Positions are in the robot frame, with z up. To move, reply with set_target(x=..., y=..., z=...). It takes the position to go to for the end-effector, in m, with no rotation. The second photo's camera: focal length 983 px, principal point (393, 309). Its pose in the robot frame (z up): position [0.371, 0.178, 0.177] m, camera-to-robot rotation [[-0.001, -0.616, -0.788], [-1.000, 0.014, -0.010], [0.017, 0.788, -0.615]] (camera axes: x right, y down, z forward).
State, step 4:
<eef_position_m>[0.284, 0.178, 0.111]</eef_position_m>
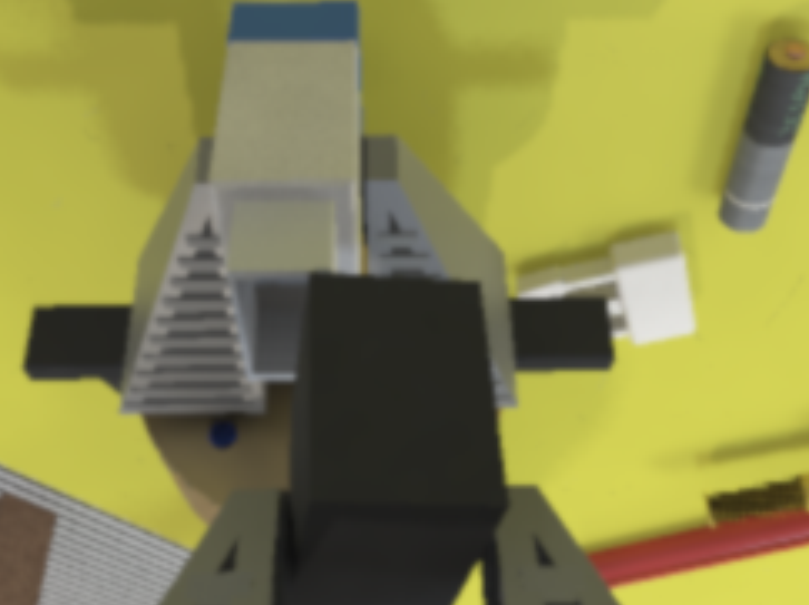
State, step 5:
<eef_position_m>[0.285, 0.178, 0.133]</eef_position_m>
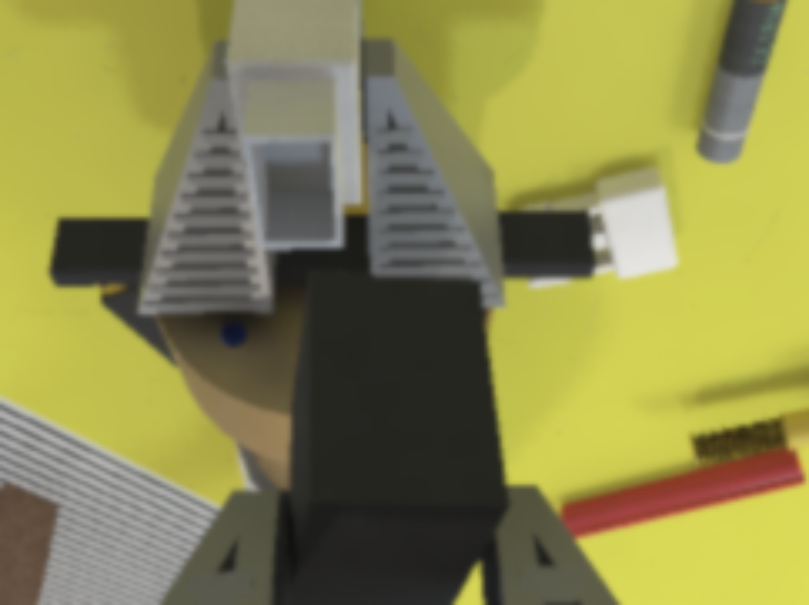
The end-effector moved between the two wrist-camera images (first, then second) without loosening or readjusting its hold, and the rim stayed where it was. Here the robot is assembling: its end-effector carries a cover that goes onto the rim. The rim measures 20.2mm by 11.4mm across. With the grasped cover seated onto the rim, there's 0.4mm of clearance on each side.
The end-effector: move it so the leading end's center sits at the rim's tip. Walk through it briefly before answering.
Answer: Now at [0.285, 0.178, 0.133]
Move by [-0.006, 0.011, -0.029]
x: 0.285 - 0.006 = 0.279
y: 0.178 + 0.011 = 0.189
z: 0.133 - 0.029 = 0.104
Answer: set_target(x=0.279, y=0.189, z=0.104)
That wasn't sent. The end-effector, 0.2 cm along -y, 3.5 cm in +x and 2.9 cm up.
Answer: set_target(x=0.320, y=0.176, z=0.162)
